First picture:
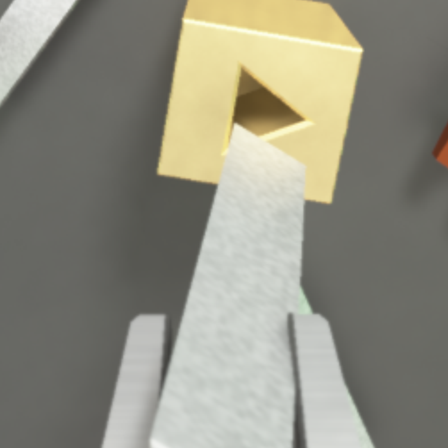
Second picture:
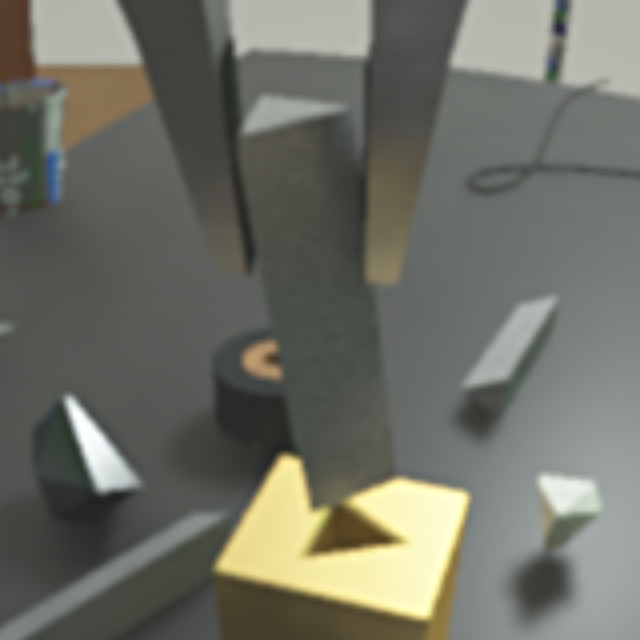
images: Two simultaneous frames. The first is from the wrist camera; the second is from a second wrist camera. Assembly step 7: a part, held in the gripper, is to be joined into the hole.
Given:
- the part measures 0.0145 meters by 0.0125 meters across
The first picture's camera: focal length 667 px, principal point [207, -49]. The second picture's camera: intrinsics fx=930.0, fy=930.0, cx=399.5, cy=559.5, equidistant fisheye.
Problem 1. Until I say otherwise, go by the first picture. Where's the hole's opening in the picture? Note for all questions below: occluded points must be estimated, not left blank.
[258, 113]
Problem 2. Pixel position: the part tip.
[258, 160]
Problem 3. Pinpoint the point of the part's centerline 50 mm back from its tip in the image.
[214, 411]
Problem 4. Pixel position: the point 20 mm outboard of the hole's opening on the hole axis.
[264, 158]
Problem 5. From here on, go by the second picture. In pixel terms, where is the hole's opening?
[347, 529]
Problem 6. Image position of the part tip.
[343, 483]
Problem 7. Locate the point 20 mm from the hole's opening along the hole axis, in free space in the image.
[352, 430]
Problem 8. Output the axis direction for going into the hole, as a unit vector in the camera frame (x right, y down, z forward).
[-0.07, 0.74, 0.67]
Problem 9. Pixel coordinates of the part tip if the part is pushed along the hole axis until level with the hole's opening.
[341, 544]
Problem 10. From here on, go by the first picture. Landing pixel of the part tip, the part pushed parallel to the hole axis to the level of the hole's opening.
[255, 132]
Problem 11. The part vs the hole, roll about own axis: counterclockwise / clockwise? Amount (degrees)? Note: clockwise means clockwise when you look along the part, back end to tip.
counterclockwise, 9.6°
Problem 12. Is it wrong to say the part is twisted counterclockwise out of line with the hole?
No
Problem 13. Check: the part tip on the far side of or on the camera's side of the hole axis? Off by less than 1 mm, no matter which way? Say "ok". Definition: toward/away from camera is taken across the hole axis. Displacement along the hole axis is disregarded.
far side
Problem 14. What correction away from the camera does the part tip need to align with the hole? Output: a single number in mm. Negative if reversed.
-4
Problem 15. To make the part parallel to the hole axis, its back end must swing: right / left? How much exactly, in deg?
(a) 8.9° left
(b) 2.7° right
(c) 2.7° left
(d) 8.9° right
d
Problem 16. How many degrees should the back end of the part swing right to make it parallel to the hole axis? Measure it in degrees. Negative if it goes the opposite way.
8.9
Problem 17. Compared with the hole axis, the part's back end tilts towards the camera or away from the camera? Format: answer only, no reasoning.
away
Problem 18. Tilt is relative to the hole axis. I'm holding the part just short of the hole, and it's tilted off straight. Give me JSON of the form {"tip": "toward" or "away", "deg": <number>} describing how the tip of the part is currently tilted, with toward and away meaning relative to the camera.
{"tip": "toward", "deg": 4.9}
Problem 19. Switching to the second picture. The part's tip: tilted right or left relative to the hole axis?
right
